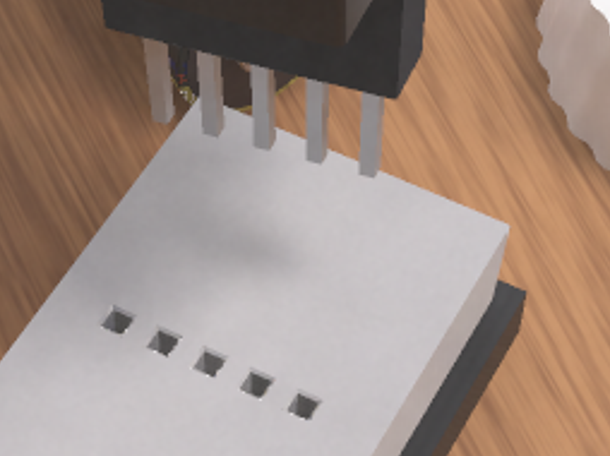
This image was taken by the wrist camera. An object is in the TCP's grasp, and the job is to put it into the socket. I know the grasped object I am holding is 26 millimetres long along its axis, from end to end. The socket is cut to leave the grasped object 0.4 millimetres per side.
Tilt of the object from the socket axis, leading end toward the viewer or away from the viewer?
toward
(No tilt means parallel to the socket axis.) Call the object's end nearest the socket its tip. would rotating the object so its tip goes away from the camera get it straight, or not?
yes
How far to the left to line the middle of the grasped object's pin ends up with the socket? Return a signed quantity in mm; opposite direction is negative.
5.3
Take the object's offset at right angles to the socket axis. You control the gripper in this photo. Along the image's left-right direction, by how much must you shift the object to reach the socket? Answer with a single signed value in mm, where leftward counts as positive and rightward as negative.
+5.3 mm
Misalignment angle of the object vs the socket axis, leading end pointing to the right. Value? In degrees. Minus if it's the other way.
2
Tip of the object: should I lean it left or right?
Left.
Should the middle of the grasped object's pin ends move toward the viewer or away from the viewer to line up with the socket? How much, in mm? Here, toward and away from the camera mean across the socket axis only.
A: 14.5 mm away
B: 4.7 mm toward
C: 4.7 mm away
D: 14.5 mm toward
D
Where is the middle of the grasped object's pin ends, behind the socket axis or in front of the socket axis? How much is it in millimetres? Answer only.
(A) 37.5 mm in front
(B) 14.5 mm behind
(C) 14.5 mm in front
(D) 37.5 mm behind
B
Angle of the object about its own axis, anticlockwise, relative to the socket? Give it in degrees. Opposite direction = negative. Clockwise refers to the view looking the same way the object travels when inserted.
6
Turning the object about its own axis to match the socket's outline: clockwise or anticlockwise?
clockwise
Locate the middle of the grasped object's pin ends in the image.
[264, 143]
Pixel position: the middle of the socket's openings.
[208, 361]
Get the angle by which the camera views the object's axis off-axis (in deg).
52
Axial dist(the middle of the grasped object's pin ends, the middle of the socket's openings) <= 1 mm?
no
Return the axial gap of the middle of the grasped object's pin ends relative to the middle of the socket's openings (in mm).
12.1
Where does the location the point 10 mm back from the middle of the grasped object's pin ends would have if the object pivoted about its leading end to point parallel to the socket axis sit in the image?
[266, 46]
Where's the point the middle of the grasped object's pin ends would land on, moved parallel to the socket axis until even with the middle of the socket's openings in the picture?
[262, 242]
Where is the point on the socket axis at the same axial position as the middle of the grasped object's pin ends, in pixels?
[205, 269]
